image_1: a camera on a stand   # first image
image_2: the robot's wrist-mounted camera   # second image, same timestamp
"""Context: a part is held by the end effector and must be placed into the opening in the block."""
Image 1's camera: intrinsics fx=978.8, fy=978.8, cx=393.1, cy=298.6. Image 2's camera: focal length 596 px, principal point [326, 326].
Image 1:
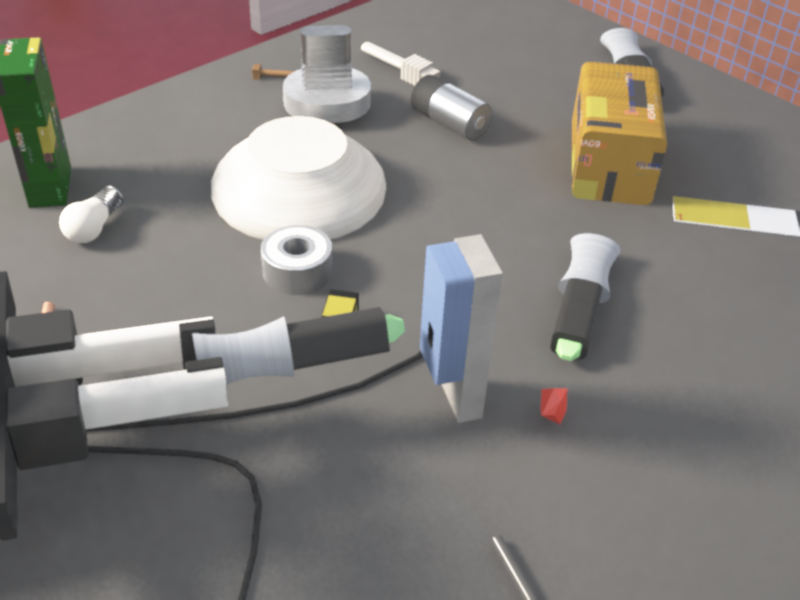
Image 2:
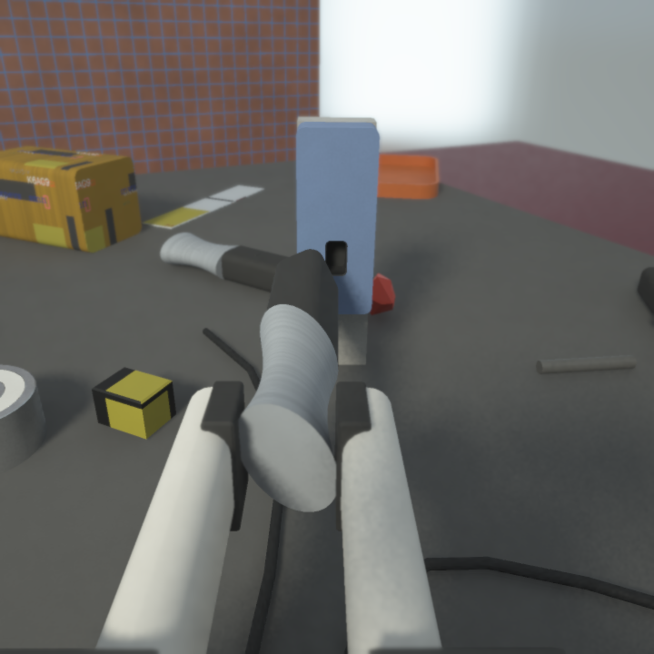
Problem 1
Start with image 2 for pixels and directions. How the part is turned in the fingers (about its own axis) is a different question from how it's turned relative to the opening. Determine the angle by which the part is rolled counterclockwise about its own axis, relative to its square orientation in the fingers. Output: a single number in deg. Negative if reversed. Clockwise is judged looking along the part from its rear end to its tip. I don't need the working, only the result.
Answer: +25
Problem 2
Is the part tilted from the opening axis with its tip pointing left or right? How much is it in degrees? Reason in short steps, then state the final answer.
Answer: Tip at [308, 269]
50 mm back along its center line: [300, 347]
If it were straight, that would be at [305, 341]
The difference has a component of 5.2 px left
At about 3.99 px/mm, that's 5.2 / 3.99 = 1.3 mm
Its rear end leans asin(1.3 / 50) = 1° that way, so its tip points right
=> Right, 1°
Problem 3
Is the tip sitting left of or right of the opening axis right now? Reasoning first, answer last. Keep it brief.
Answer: Tip at [308, 269], opening at [336, 258]
Gap along the axis ≈ 9.9 mm
Pushed straight in, it lands at [309, 258]
Its miss has a component of 27.2 px left
Scale that way ≈ 2.94 px/mm
Offset = 27.2 / 2.94 = 9.3 mm
=> Left
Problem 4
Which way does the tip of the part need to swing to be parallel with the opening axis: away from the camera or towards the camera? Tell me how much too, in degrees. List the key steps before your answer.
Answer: Tip at [308, 269]
50 mm back along its center line: [300, 347]
If it were straight, that would be at [305, 341]
The difference has a component of 6.6 px away from the camera
At about 3.52 px/mm, that's 6.6 / 3.52 = 1.9 mm
Its rear end leans asin(1.9 / 50) = 2° that way, so its tip points towards the camera
=> Away, 2°
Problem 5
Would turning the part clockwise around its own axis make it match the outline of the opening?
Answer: Yes
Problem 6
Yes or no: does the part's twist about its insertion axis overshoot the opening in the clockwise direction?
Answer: No
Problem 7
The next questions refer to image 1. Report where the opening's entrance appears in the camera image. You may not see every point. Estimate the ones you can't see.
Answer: [430, 335]
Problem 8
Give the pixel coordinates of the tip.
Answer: [403, 325]
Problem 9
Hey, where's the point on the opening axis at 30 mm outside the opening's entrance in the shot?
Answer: [365, 347]
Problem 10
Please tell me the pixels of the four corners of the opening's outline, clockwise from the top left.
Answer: [429, 320], [433, 331], [432, 350], [427, 339]
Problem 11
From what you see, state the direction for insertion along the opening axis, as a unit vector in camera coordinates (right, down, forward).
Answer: [0.96, -0.17, 0.22]
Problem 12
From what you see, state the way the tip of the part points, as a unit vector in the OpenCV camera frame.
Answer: [0.97, -0.18, 0.18]
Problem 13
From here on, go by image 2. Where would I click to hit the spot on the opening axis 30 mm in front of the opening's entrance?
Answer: [338, 293]
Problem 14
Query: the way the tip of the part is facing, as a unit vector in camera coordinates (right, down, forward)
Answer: [0.01, -0.48, 0.88]
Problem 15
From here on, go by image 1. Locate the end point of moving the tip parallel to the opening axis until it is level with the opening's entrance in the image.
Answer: [424, 321]
